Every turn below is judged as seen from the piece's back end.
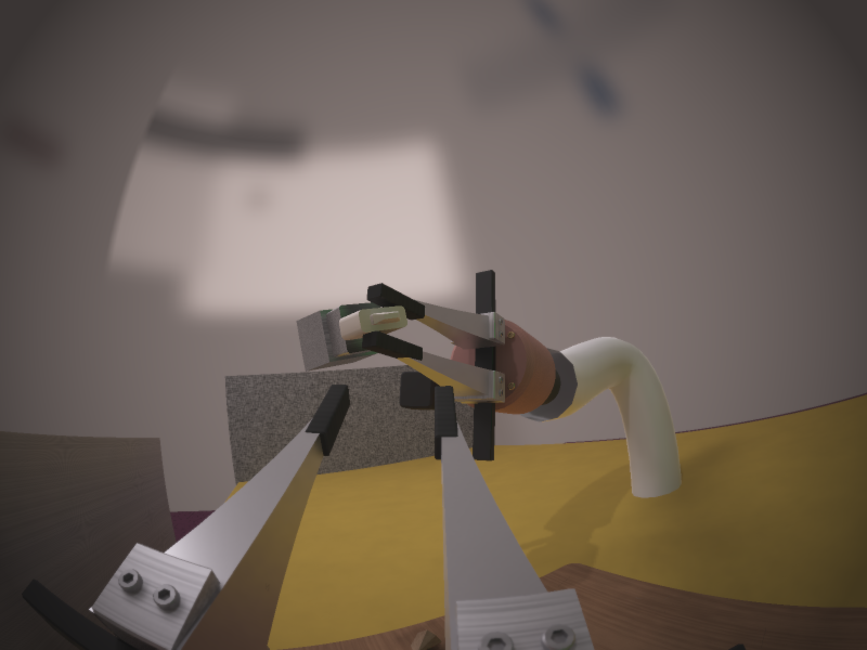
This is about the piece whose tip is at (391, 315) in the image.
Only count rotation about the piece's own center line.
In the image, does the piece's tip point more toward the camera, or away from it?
Toward
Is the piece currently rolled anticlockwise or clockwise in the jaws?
Clockwise
